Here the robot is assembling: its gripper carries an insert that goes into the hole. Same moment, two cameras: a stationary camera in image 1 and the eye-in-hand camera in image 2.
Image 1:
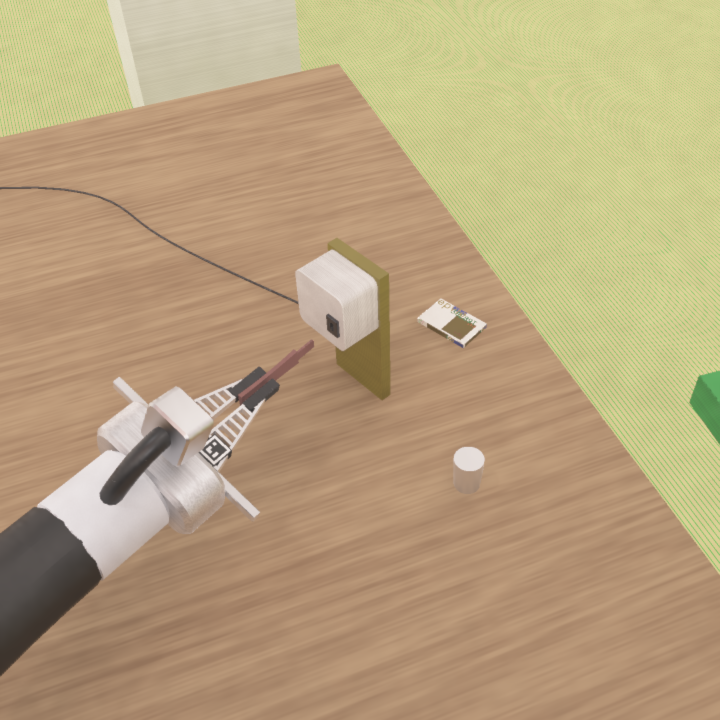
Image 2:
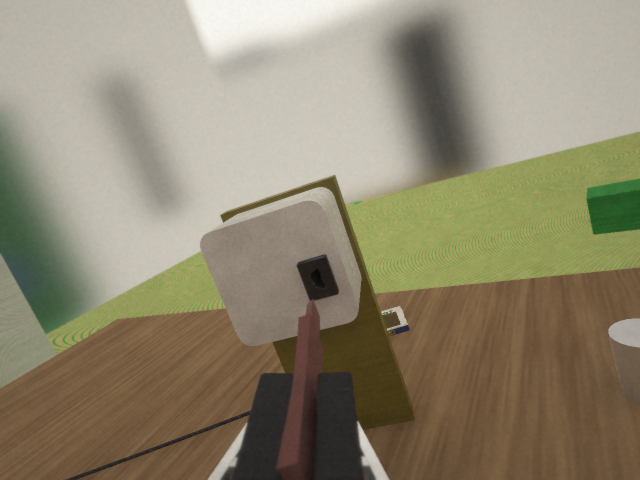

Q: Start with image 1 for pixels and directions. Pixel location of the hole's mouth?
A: (331,326)
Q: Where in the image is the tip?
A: (312,342)
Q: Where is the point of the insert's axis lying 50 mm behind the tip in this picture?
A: (264,382)
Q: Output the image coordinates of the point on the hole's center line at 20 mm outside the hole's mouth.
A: (310,340)
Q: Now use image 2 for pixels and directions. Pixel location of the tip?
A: (312,309)
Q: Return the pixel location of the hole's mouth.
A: (317,279)
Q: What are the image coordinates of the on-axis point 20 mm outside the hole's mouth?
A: (309,301)
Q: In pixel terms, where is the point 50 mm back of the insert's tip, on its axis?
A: (306,403)
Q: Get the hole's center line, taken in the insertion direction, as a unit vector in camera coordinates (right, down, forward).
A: [0.13, -0.28, 0.95]
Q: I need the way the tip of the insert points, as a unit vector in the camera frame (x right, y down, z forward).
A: [0.01, -0.24, 0.97]
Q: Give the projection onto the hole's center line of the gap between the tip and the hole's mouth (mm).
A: 18.4 mm
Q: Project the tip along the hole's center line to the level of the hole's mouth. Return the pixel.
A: (320,288)
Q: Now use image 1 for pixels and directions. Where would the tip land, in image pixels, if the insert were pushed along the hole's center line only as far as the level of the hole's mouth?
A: (331,330)
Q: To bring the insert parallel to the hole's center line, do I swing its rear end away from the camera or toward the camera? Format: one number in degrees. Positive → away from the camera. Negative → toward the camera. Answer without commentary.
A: 4.5
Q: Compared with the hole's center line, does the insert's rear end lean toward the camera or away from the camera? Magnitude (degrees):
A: Toward, 4.5°
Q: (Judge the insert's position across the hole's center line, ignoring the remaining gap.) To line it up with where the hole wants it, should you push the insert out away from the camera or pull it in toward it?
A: Pull in
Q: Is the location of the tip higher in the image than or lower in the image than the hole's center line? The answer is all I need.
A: Lower
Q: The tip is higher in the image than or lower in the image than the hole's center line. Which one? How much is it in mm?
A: Lower, 2.2 mm
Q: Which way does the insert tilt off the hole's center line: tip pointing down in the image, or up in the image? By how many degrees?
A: Up, 5.9°
